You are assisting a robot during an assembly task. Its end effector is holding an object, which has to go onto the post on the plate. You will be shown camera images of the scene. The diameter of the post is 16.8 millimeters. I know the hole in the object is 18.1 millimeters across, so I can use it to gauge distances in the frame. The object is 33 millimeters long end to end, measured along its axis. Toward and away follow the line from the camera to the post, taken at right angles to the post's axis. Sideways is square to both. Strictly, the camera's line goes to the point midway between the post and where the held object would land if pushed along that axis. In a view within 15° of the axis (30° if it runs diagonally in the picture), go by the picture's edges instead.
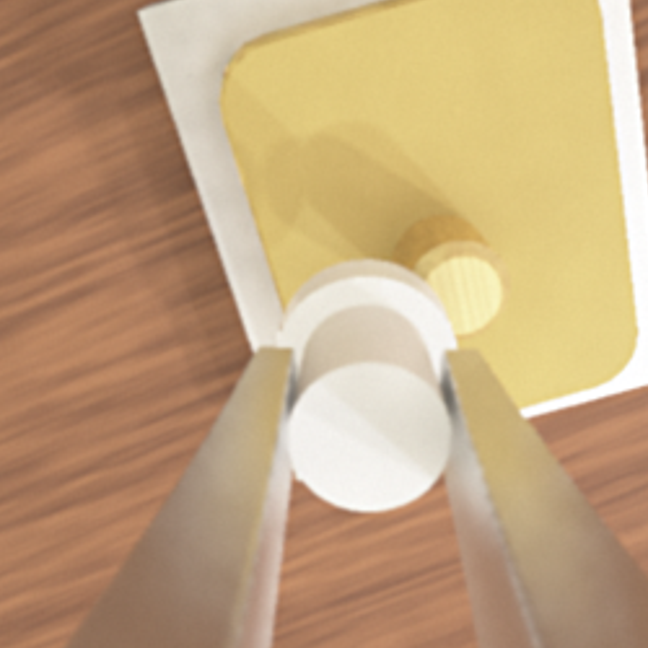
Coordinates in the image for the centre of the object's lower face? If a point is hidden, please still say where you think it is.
(365, 342)
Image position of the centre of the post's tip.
(461, 296)
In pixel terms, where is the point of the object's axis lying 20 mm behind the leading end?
(367, 394)
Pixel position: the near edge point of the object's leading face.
(329, 266)
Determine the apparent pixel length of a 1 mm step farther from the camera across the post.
5.9
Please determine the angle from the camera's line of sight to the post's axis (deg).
25
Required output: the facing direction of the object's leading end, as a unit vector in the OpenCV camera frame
[0.00, -0.35, 0.94]
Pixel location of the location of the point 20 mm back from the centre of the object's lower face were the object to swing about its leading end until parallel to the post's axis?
(384, 404)
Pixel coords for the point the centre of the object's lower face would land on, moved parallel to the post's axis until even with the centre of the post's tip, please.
(363, 337)
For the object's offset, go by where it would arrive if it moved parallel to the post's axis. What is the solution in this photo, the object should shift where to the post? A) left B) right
B
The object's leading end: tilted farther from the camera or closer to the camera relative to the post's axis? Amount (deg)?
7 degrees farther
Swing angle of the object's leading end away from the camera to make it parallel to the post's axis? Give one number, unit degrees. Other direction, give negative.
-7
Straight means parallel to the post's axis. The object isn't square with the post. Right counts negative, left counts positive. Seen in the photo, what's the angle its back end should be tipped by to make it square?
-4°
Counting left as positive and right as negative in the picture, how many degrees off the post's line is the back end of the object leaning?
4°
